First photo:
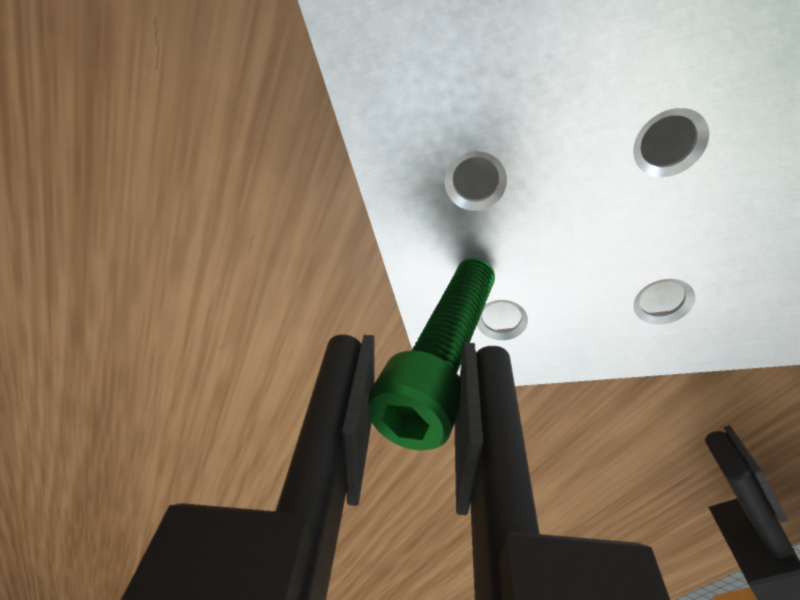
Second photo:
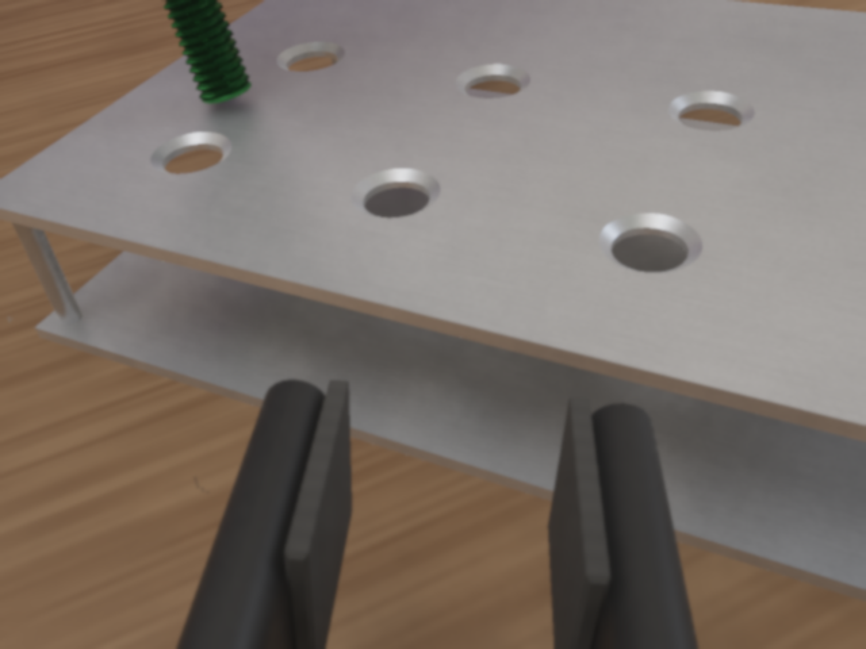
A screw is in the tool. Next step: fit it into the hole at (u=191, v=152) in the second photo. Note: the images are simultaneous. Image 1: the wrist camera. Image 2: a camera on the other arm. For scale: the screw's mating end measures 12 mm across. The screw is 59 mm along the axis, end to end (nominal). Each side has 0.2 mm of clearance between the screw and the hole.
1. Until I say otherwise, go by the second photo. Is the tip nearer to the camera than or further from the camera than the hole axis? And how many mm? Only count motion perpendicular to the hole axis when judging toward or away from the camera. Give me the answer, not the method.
further, 17.6 mm
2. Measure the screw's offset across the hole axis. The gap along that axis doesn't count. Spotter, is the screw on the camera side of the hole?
No
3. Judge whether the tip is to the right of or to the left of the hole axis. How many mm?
right, 10.4 mm
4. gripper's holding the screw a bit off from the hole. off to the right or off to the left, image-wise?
to the right
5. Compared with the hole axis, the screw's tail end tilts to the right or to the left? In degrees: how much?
left, 7°
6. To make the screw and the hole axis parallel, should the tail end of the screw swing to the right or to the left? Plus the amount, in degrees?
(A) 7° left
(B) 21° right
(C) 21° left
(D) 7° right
D
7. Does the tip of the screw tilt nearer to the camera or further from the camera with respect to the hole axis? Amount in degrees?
nearer, 10°
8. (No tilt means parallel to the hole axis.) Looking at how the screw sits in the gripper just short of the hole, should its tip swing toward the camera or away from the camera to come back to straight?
Its tip should swing 10° away from the camera.
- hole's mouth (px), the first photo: (501,320)
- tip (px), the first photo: (476,274)
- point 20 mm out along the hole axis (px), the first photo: (502,363)
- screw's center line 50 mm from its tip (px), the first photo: (419,392)
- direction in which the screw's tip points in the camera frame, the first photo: [0.36, -0.55, 0.75]
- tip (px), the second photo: (227,93)
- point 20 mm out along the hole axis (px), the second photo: (163,58)
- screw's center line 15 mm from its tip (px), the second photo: (200,25)
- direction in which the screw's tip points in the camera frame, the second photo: [0.24, 0.81, 0.54]
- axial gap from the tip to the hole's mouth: 2.7 mm
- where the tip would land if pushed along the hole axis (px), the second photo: (229,104)
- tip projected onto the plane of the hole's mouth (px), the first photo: (476,269)
